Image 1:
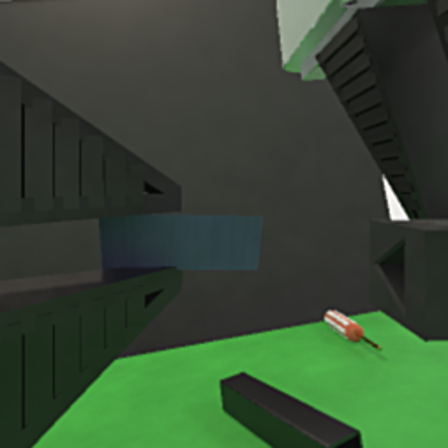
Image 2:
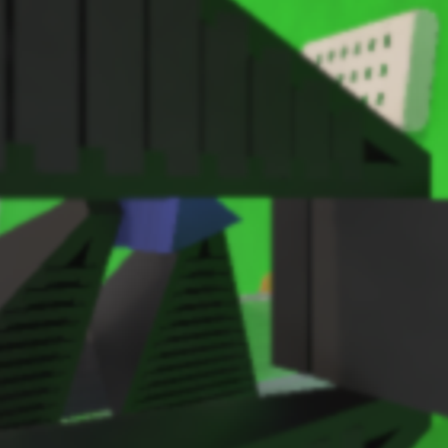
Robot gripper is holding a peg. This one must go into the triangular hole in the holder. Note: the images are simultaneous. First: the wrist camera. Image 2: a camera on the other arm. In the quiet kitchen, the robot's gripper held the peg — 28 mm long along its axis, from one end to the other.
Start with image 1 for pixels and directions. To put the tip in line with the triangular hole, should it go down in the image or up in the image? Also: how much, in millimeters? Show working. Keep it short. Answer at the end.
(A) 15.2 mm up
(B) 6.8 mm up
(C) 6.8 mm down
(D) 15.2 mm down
Tip at [257, 235], triangular hole at [393, 271]
Gap along the axis ≈ 23.1 mm
Pushed straight in, it lands at [374, 234]
Its miss has a component of 37.4 px up in the image
Scale that way ≈ 5.49 px/mm
Offset = 37.4 / 5.49 = 6.8 mm
So: C
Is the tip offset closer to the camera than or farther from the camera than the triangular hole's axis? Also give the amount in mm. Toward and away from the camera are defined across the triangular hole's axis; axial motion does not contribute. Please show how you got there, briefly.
Image 1: tip at [257, 235], triangular hole at [393, 271]
Image 2: tip at [200, 214], triangular hole at [333, 275]
Let g be the gap along the axis, d the offset away from image 1's camera, and s the offset downward in image 1
s ≈ -6.8 mm
In image 1 it looks 23.1 mm out along the axis: 0.89 g + 0.46 d + 0.02 s = 23.1
In image 2 it looks -6.0 mm across the axis (down is positive): -1.0 d - 0.02 s = -6.0
Solving: g = 22.9 mm, d = 6.1 mm
So: 6.1 mm farther
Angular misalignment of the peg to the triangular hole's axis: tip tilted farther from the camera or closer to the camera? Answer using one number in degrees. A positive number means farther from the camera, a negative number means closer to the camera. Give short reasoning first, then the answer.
If it were straight, the peg would be seen about 81° from end-on
It's seen about 81° from end-on
Its tail end leans 81 - 81 = 0°
So: 0
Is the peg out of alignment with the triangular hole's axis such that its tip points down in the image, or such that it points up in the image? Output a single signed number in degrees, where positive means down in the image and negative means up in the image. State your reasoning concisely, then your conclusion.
Tip at [257, 235]
20 mm back along its center line: [150, 233]
If it were straight, that would be at [150, 235]
The difference has a component of 2.4 px up in the image
At about 5.45 px/mm, that's 2.4 / 5.45 = 0.4 mm
Its tail end leans asin(0.4 / 20) = 1° that way, so its tip points down in the image
So: 1
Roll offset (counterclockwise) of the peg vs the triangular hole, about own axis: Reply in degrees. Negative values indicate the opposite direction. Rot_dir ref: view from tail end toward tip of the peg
-22
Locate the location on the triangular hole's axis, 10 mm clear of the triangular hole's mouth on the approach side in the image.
[338, 272]
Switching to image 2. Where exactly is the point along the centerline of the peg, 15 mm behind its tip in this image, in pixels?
[152, 213]
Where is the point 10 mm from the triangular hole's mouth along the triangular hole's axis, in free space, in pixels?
[288, 269]
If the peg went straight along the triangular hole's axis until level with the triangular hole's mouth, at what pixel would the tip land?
[291, 218]
